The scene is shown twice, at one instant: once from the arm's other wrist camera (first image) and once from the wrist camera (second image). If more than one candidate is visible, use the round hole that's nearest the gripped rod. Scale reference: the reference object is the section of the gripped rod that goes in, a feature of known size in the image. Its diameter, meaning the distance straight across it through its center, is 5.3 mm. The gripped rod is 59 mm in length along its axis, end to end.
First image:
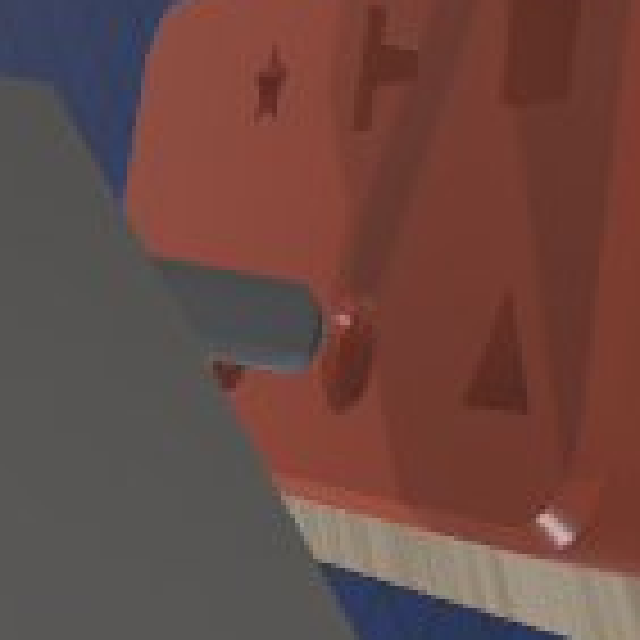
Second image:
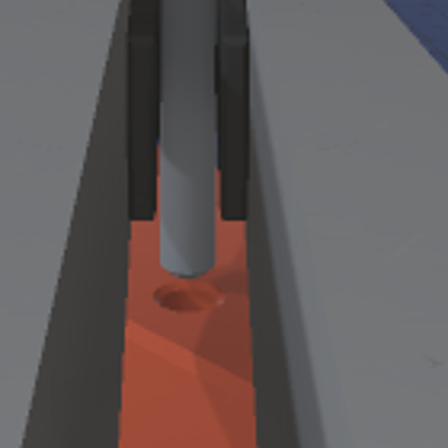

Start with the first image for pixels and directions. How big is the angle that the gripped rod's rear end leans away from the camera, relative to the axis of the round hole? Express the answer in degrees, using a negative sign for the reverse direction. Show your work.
Leading end at (308, 329)
10 mm back along its center line: (143, 300)
If it were straight, that would be at (141, 293)
The difference has a component of 2.9 px nearer to the camera
At about 5.72 px/mm, that's 2.9 / 5.72 = 0.5 mm
Its rear end leans asin(0.5 / 10) = 3° that way, so its leading end points further from the camera
Answer: -3
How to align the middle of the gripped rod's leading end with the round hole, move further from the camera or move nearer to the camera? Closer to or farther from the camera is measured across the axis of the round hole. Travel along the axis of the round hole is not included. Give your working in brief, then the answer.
The first image: leading end at (308, 329), round hole at (348, 353)
The second image: leading end at (188, 269), round hole at (188, 296)
Let g be the gap along the axis, d the offset away from the first image's camera, and s the offset downward in the first image
s ≈ -0.8 mm
In the first image it looks 2.4 mm out along the axis: 0.92 g + 0.39 d = 2.4
In the second image it looks -0.1 mm across the axis (right is positive): -0.62 d - 0.78 s = -0.1
Solving: g = 2.1 mm, d = 1.2 mm
Answer: Nearer
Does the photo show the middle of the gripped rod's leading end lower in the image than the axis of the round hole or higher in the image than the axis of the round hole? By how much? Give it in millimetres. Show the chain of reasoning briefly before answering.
Leading end at (308, 329), round hole at (348, 353)
Gap along the axis ≈ 2.0 mm
Pushed straight in, it lands at (342, 337)
Its miss has a component of 14.8 px toward the top of the picture
Scale that way ≈ 17.57 px/mm
Offset = 14.8 / 17.57 = 0.8 mm
Answer: Higher, 0.8 mm
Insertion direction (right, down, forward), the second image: [0.00, 0.98, 0.20]
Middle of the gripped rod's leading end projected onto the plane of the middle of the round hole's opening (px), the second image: (188, 289)
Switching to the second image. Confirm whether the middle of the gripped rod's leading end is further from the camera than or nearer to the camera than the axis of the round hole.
Further
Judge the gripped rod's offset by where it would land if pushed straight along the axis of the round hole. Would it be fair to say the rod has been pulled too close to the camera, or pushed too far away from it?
pushed
